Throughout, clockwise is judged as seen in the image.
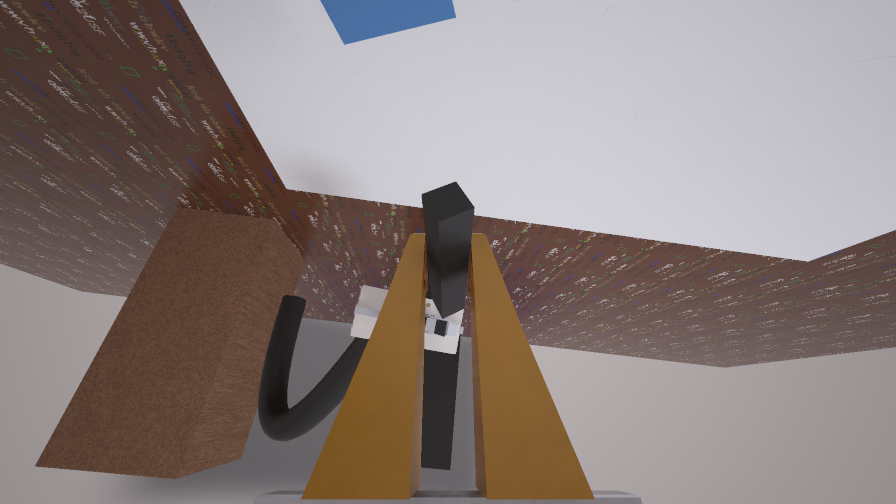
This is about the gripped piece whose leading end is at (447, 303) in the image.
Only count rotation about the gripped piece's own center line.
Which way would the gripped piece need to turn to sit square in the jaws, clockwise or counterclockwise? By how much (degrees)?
Clockwise, 26.9°
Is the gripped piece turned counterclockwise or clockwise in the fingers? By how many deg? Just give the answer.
Counterclockwise, 26.9°
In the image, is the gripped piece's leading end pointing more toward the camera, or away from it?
Away
